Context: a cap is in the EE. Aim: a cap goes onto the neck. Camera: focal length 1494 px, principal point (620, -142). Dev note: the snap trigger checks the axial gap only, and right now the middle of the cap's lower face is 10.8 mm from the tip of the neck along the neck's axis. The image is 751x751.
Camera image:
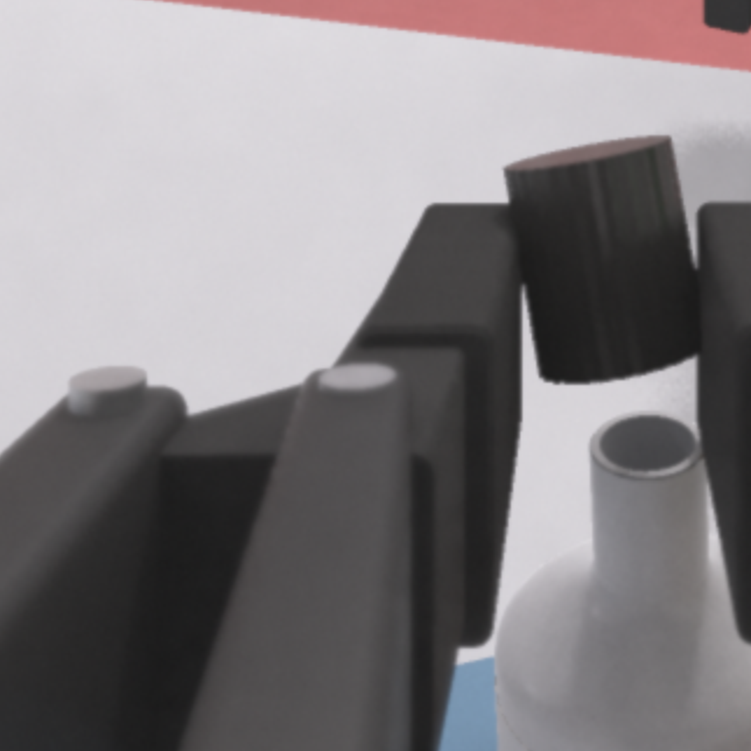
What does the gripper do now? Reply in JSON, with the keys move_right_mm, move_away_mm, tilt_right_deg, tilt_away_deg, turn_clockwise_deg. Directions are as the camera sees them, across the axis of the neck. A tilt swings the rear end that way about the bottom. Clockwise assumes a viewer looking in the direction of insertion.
{"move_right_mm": 2.1, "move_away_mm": 2.5, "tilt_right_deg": 8, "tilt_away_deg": -17, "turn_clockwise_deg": 0}
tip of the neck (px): (647, 442)
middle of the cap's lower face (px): (623, 358)
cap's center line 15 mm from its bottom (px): (596, 202)
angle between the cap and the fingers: 94.6°
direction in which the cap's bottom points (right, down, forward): [0.18, 0.98, -0.10]
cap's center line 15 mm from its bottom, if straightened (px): (618, 213)
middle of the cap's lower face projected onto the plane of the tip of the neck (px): (627, 458)
